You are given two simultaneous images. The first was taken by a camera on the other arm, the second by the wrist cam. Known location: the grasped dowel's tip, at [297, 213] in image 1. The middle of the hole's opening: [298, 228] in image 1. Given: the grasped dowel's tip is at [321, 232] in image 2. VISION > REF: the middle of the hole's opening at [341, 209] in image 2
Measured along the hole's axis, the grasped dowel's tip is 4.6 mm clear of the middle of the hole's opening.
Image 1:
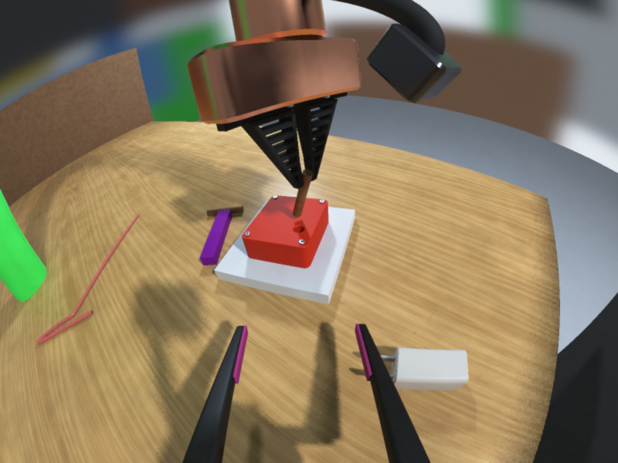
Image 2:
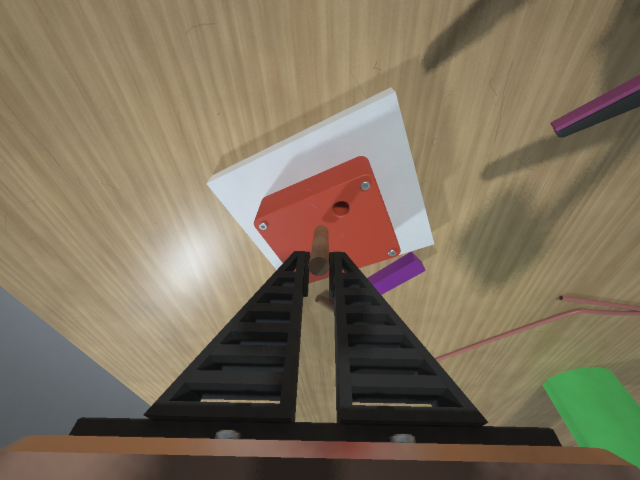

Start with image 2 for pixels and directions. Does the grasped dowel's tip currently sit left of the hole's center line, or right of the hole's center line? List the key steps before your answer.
Tip at [321, 232], hole at [341, 209]
Gap along the axis ≈ 4.6 mm
Pushed straight in, it lands at [321, 227]
Its miss has a component of 20.3 px left
Scale that way ≈ 1.81 px/mm
Offset = 20.3 / 1.81 = 11.2 mm
Answer: left
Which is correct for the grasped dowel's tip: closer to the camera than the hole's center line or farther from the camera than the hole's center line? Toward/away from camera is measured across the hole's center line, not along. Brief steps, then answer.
Image 2: tip at [321, 232], hole at [341, 209]
Image 1: tip at [297, 213], hole at [298, 228]
Let g be the gap along the axis, d the offset away from image 2's camera, and s the offset to the right in image 2
s ≈ -11.2 mm
In image 2 it looks 11.4 mm out along the axis: 0.54 g + 0.84 d + 0.06 s = 11.4
In image 1 it looks 13.4 mm out along the axis: 0.79 g + 0.44 d - 0.42 s = 13.4
Solving: g = 4.7 mm, d = 11.4 mm
Answer: farther
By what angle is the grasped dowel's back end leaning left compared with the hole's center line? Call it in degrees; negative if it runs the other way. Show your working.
Tip at [321, 232]
30 mm back along its center line: [320, 250]
If it were straight, that would be at [320, 271]
The difference has a component of 0.6 px right
At about 2.19 px/mm, that's 0.6 / 2.19 = 0.3 mm
Its back end leans asin(0.3 / 30) = 1° that way, so its tip points left
Answer: -1
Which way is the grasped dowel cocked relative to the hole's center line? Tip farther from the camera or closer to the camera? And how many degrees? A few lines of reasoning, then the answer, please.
Tip at [321, 232]
30 mm back along its center line: [320, 250]
If it were straight, that would be at [320, 271]
The difference has a component of 17.8 px closer to the camera
At about 1.59 px/mm, that's 17.8 / 1.59 = 11.2 mm
Its back end leans asin(11.2 / 30) = 22° that way, so its tip points farther from the camera
Answer: farther, 22 degrees
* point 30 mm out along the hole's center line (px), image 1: [294, 198]
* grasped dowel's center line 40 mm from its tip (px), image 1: [305, 180]
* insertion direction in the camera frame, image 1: [0.09, 0.78, 0.62]
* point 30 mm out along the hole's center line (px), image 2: [344, 245]
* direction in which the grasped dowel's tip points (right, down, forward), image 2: [0.02, -0.30, 0.95]
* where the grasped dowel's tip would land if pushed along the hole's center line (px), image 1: [297, 217]
